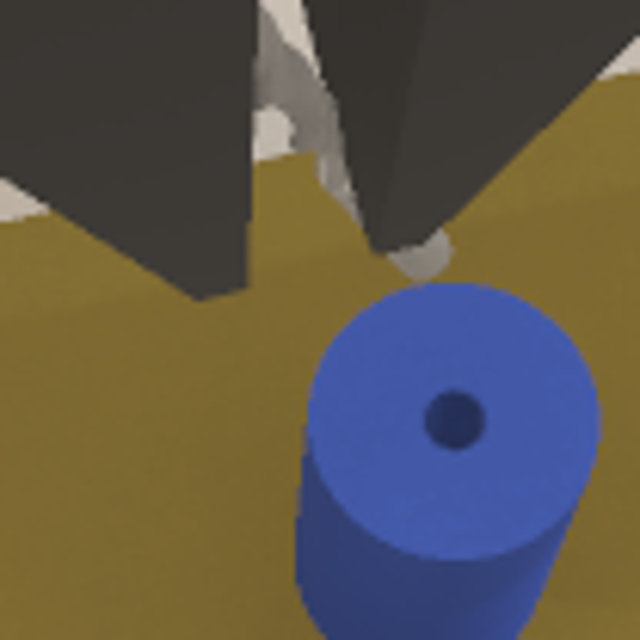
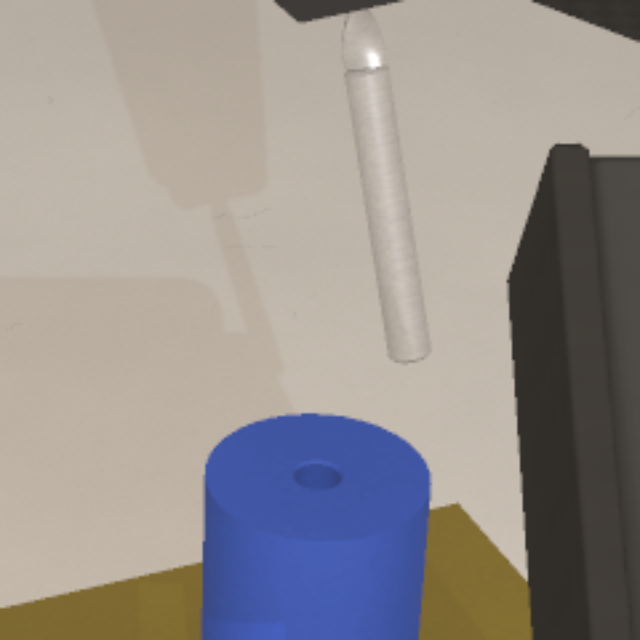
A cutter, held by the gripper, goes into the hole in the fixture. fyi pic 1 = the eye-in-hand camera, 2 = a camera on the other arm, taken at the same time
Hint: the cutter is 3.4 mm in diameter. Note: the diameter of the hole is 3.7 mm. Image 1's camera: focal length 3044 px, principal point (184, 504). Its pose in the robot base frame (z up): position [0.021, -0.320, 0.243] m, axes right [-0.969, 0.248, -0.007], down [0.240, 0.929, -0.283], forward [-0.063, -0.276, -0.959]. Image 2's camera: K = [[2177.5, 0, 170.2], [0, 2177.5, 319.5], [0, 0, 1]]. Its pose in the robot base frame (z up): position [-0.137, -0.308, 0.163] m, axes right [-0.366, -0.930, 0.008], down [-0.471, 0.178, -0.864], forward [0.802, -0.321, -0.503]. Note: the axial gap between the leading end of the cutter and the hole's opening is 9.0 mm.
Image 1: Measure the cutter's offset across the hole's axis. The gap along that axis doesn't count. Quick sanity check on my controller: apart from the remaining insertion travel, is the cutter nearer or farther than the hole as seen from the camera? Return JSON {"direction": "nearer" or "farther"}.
{"direction": "farther"}
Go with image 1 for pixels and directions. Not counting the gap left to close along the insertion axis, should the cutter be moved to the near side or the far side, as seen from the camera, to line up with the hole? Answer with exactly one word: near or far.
near
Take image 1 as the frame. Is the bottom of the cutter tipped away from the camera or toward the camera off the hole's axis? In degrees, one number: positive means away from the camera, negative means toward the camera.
12
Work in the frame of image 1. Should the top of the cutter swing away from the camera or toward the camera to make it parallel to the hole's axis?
Away
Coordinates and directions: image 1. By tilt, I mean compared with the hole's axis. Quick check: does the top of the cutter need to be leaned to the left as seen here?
No.
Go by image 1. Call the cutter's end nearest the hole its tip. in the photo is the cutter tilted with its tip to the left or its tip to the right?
right
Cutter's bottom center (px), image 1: (423, 252)
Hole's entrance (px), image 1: (453, 419)
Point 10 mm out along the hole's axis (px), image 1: (467, 365)
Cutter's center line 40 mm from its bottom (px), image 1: (276, 79)
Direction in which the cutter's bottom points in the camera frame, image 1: [0.25, 0.12, 0.96]
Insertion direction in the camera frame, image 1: [0.01, 0.28, 0.96]
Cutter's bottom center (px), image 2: (410, 357)
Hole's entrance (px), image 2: (317, 474)
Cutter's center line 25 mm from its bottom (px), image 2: (362, 46)
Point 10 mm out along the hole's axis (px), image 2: (323, 367)
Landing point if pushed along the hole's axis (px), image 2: (403, 452)
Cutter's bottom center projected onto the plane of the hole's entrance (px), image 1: (413, 305)
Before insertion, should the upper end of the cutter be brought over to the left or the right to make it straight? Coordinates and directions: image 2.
right
